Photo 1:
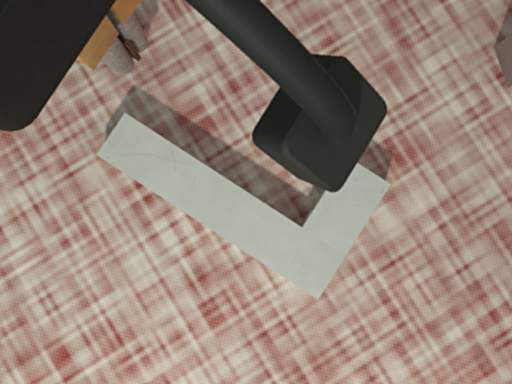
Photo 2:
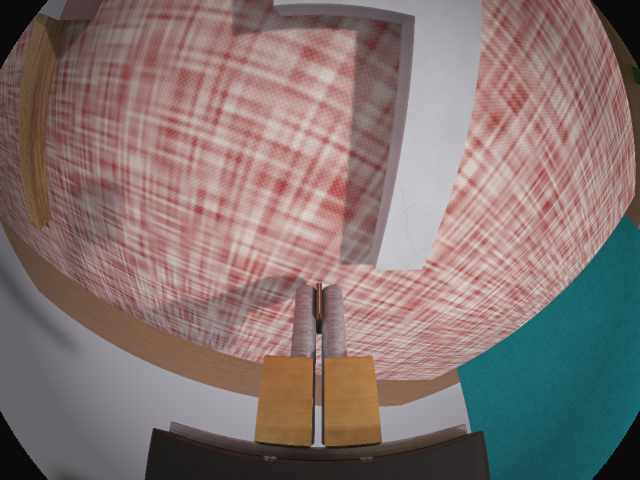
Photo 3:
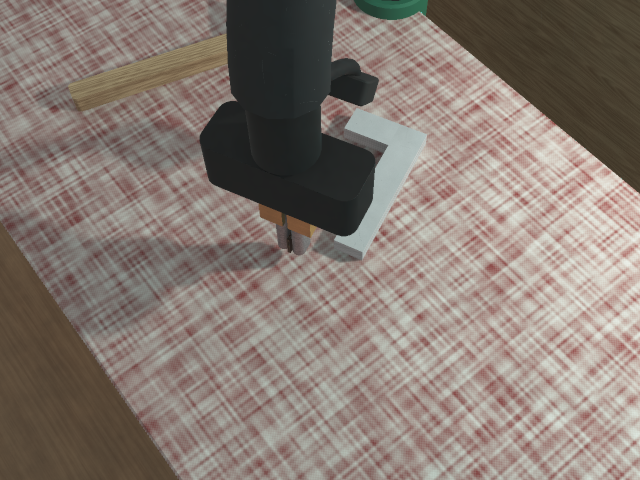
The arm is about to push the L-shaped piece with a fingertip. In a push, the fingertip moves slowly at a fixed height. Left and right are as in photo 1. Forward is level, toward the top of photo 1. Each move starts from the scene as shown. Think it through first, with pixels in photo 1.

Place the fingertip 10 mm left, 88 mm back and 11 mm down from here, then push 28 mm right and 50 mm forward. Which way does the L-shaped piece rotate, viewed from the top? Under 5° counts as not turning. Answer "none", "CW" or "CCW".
Center of mass: (251, 205)
Path: (110, 199) to (156, 117)
Looking along the push, its line passes 77 mm left of the center of mass.
Pushing on the left turns it clockwise.
Answer: CW

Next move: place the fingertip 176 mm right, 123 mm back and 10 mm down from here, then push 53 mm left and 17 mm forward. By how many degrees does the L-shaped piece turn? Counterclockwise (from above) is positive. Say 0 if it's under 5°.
Center of mass: (251, 205)
Path: (419, 258) to (330, 229)
Looking along the push, its line passes 1 mm right of the center of mass.
That leaves almost no lever to turn it.
Answer: 0
